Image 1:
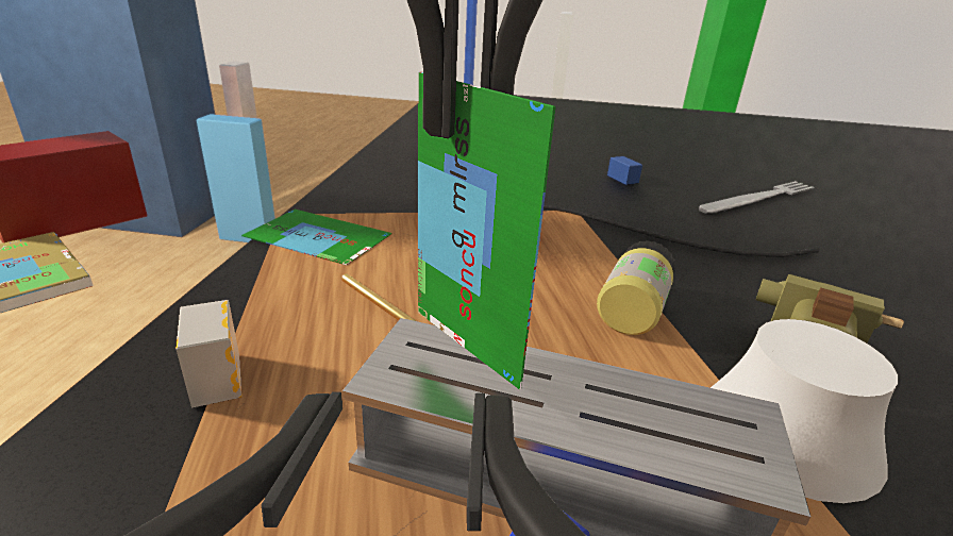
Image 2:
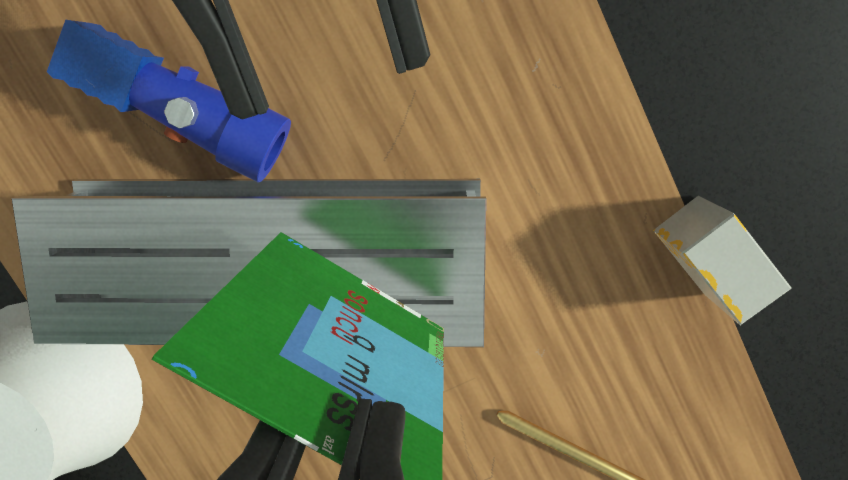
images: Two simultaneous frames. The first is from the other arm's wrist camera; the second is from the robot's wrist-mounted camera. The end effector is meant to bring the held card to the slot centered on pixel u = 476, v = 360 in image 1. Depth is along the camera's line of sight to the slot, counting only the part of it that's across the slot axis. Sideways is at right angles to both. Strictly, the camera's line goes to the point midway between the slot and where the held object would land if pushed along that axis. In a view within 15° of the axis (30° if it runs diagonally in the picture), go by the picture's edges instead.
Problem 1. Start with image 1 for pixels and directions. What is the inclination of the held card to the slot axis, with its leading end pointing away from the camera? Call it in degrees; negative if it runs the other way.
0.0
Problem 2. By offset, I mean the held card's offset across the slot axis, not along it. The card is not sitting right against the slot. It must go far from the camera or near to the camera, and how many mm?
Far from the camera, by 8.7 mm.
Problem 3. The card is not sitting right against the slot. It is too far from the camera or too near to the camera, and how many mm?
Too near to the camera, by 8.7 mm.
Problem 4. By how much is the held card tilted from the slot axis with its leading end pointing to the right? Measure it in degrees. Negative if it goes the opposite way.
0.0
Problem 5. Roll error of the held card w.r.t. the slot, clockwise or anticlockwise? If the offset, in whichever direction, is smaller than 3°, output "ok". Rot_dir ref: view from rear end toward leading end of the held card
Clockwise
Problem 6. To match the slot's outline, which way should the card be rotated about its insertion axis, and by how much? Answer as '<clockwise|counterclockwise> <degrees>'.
counterclockwise 31.9
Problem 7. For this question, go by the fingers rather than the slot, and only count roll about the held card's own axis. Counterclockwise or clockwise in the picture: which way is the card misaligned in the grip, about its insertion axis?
clockwise
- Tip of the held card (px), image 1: (464,347)
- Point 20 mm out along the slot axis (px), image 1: (479,314)
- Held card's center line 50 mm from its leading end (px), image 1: (472,212)
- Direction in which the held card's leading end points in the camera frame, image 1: [-0.05, 0.88, 0.47]
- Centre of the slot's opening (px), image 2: (362,299)
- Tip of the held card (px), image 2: (362,281)
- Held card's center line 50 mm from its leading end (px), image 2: (334,351)
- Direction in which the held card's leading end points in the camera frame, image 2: [0.03, -0.24, 0.97]
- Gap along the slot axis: 12.0 mm
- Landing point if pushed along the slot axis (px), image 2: (367,269)
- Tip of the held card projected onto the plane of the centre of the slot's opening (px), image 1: (463,374)
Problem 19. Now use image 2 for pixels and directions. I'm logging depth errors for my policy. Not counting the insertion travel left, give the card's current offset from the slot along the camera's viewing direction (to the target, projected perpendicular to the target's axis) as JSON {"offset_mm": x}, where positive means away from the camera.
{"offset_mm": -9.6}
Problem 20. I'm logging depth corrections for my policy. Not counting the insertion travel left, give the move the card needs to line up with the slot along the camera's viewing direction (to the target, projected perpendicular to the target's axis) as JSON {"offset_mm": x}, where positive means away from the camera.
{"offset_mm": 9.6}
